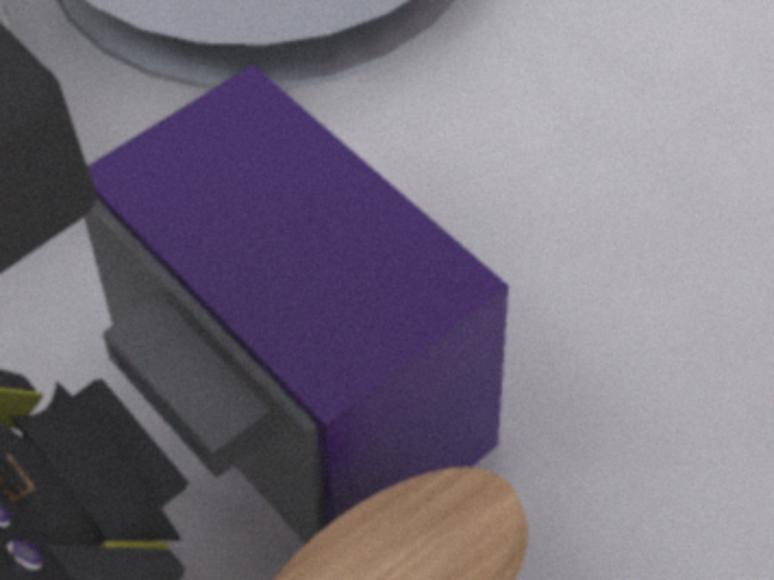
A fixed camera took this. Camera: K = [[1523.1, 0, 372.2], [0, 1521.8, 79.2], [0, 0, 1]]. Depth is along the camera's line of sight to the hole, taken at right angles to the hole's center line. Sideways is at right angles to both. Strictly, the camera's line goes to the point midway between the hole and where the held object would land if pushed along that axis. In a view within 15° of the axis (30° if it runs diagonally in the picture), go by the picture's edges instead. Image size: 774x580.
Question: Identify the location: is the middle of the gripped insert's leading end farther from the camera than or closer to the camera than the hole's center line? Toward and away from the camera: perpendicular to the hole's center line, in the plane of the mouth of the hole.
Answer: Farther
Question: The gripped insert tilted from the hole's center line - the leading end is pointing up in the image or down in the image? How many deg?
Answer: 2 degrees up
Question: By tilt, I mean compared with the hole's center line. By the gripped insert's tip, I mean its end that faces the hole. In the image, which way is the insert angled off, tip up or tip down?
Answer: Tip up
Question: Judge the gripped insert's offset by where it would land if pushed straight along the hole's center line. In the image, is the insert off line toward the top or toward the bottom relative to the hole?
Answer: Toward the bottom
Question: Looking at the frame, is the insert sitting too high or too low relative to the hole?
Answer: Too low
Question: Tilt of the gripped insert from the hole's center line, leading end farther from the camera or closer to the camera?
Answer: Closer
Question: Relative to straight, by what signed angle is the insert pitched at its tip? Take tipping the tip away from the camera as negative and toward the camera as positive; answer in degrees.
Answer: +5°
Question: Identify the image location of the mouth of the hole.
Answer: (157, 404)
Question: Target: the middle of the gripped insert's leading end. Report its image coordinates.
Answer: (147, 435)
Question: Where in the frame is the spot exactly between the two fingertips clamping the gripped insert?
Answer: (90, 483)
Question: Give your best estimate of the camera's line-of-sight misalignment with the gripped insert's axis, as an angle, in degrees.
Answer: 83
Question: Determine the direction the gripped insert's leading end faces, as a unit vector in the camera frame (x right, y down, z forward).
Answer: [0.76, -0.54, 0.36]
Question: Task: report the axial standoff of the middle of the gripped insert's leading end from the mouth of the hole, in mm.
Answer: 3.2
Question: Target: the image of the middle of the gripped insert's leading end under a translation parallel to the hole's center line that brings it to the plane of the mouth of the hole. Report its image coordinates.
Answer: (162, 424)
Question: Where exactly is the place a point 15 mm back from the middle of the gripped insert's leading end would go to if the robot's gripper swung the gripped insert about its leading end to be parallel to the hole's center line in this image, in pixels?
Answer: (75, 487)
